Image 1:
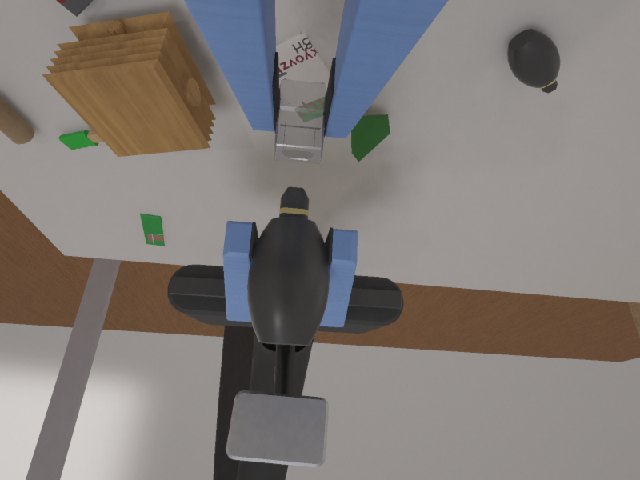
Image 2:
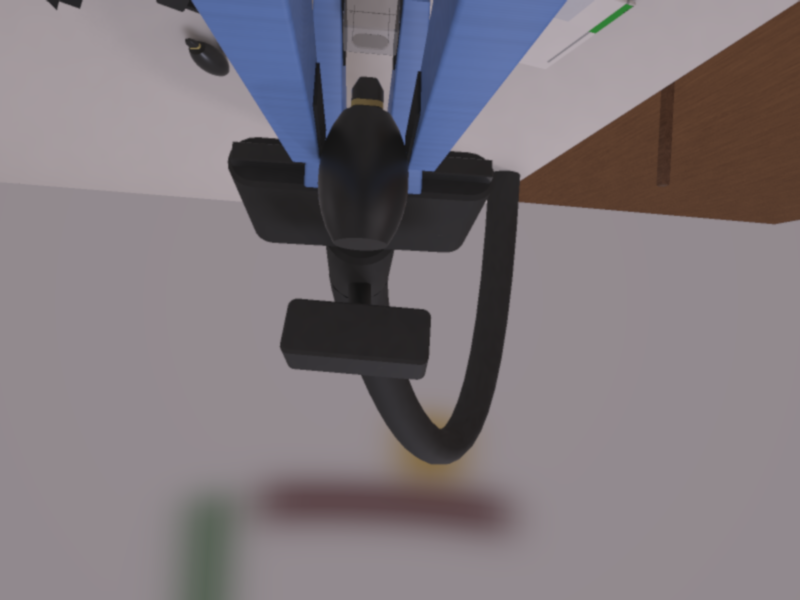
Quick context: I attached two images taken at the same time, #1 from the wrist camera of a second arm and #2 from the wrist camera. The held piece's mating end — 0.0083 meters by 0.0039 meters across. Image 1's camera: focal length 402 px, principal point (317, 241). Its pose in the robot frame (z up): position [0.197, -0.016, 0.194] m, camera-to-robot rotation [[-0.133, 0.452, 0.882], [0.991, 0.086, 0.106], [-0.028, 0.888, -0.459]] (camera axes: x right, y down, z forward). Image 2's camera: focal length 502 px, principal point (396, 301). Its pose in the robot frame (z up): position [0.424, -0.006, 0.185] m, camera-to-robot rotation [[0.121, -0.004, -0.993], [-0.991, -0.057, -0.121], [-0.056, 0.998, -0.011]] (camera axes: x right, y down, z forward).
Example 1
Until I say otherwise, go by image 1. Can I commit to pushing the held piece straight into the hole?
Yes. It's lined up and straight, so slide it straight in.
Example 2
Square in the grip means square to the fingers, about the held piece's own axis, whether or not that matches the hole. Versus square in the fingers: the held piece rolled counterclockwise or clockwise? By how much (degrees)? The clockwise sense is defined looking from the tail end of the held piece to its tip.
0°
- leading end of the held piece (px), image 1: (295, 188)
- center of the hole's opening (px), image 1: (298, 155)
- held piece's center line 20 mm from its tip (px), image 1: (290, 254)
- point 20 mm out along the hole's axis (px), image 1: (293, 217)
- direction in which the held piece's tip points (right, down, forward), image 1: [0.05, -0.96, 0.29]
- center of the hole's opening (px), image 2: (370, 41)
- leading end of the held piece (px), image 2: (368, 79)
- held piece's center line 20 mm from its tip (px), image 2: (365, 151)
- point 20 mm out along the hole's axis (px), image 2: (366, 111)
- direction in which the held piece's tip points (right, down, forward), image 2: [0.03, -0.98, 0.19]
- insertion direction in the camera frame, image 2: [0.03, -0.98, 0.19]
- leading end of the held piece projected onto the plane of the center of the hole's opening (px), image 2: (370, 41)
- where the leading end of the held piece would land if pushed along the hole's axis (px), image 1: (298, 155)
